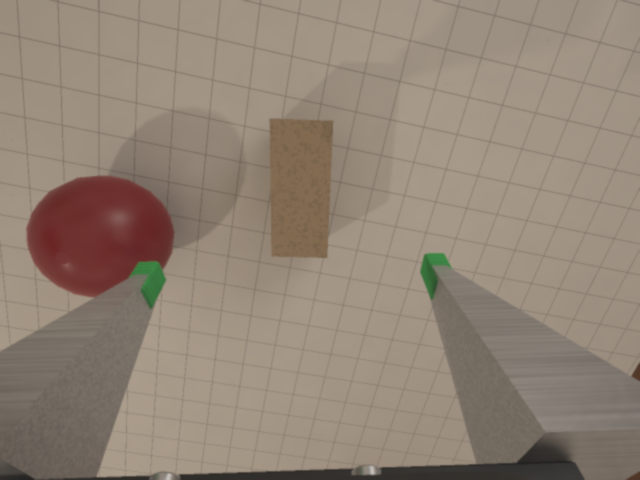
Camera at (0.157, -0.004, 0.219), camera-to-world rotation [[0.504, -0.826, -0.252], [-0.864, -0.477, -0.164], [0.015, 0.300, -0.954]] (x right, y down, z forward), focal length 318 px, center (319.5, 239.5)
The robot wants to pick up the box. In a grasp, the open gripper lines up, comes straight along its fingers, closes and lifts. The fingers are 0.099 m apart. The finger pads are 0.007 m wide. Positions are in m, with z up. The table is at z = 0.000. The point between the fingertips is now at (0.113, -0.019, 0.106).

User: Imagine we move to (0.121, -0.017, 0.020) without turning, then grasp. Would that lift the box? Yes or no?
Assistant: Yes
